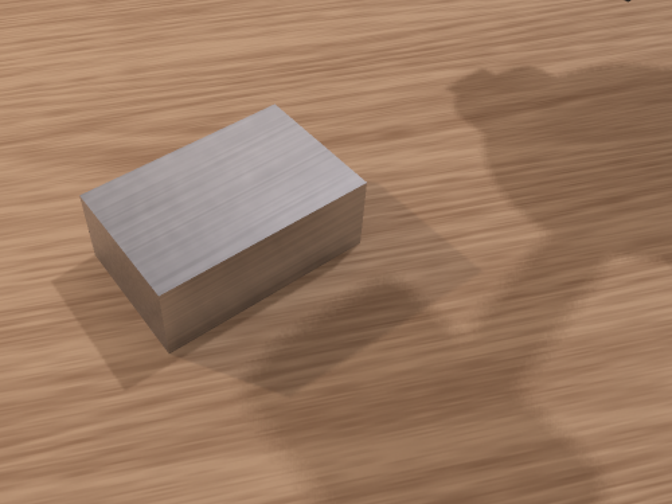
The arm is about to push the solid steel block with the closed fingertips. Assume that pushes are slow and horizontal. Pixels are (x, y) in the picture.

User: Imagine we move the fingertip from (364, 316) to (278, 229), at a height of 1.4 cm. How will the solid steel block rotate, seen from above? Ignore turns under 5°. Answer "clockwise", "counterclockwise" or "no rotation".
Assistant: counterclockwise
